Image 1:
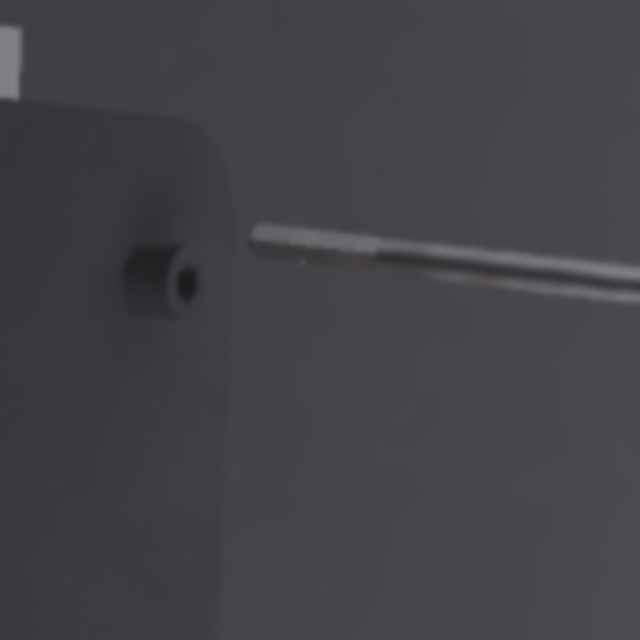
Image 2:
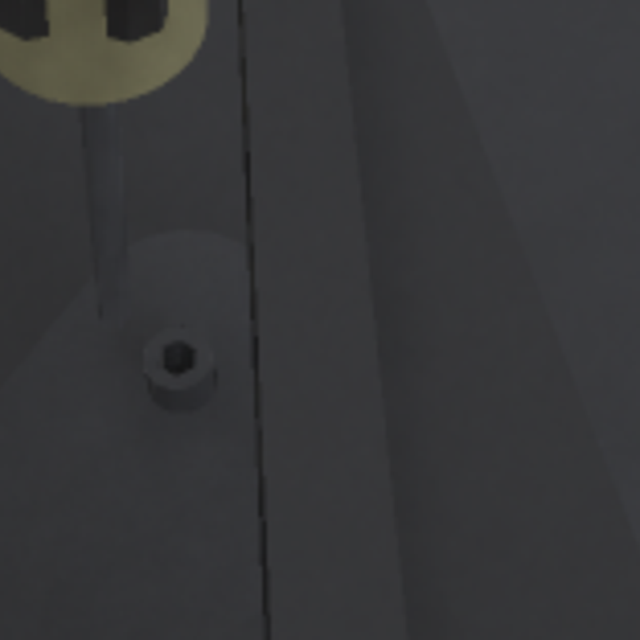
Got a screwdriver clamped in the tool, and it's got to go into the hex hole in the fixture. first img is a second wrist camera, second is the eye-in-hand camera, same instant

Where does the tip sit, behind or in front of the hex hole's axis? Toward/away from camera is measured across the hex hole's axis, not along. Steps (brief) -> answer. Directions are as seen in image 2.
Image 2: tip at (115, 314), hex hole at (177, 357)
Image 1: tip at (255, 240), hex hole at (187, 283)
Let g be the gap along the axis, d the offset away from image 2's camera, and s the offset to the right in image 2
s ≈ -4.4 mm
In image 2 it looks 4.6 mm out along the axis: 0.55 g + 0.84 d + 0.02 s = 4.6
In image 1 it looks 4.6 mm out along the axis: 0.88 g + 0.29 d + 0.37 s = 4.6
Solving: g = 6.7 mm, d = 1.2 mm
Final answer: behind
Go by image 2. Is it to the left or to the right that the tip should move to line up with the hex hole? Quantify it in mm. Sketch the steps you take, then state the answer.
Tip at (115, 314), hex hole at (177, 357)
Gap along the axis ≈ 6.6 mm
Pushed straight in, it lands at (125, 357)
Its miss has a component of 50.4 px to the left
Scale that way ≈ 11.38 px/mm
Offset = 50.4 / 11.38 = 4.4 mm
Final answer: 4.4 mm right
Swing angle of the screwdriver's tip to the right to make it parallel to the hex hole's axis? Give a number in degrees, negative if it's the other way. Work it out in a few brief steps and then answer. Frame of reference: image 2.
Tip at (115, 314)
30 mm back along its center line: (97, 83)
If it were straight, that would be at (60, 92)
The difference has a component of 37.4 px to the right
At about 12.83 px/mm, that's 37.4 / 12.83 = 2.9 mm
Its rear end leans asin(2.9 / 30) = 6° that way, so its tip points to the left
Final answer: 6
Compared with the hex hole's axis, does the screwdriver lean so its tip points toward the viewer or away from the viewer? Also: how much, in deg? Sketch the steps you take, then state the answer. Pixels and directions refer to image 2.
Tip at (115, 314)
30 mm back along its center line: (97, 83)
If it were straight, that would be at (60, 92)
The difference has a component of 1.7 px away from the viewer
At about 10.03 px/mm, that's 1.7 / 10.03 = 0.2 mm
Its rear end leans asin(0.2 / 30) = 0° that way
Final answer: 0°
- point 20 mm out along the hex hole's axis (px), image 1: (430, 297)
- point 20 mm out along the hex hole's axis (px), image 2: (147, 220)
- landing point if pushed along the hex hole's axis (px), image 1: (173, 235)
